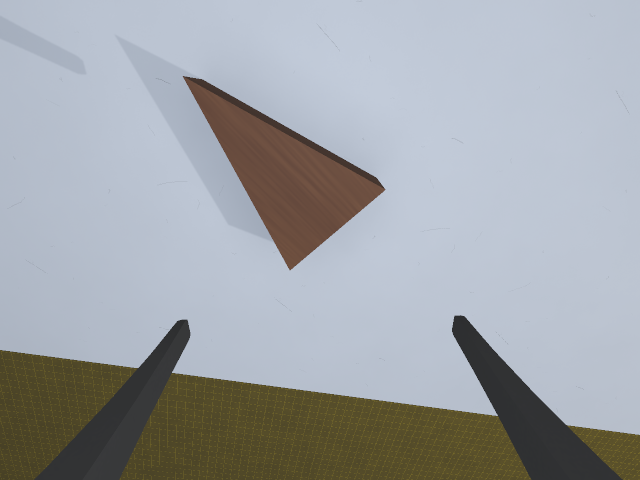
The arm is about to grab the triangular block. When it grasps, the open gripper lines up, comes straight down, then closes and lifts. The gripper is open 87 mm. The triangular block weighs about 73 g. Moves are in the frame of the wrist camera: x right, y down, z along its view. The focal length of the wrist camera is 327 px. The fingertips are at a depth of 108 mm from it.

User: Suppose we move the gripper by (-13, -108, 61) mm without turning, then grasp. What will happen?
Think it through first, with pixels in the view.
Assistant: Open fingertips: (211, 86) and (380, 83)
Their height above the table: 19 mm
Way in: a finger hits the triangular block at (201, 86).
Answer: A finger hits the triangular block on the way in.

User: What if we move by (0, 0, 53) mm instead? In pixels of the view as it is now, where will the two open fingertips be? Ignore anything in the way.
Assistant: (232, 298) and (409, 295)

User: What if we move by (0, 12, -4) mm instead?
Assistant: (183, 369) and (458, 365)

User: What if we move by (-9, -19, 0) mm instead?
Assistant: (161, 268) and (425, 263)

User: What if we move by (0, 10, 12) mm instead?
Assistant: (202, 346) and (439, 342)
